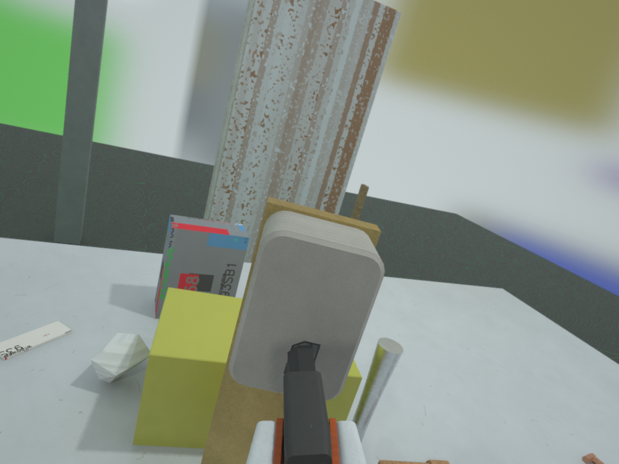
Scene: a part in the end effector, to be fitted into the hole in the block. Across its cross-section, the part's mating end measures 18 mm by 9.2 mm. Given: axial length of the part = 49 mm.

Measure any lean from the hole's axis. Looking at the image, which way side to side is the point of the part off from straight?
Left

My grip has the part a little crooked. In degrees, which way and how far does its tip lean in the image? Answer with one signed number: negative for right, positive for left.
2.1°

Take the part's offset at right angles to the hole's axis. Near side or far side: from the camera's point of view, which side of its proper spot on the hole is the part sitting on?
Near side

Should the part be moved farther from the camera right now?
Yes

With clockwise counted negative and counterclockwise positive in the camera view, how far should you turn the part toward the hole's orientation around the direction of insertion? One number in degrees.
-15.5°
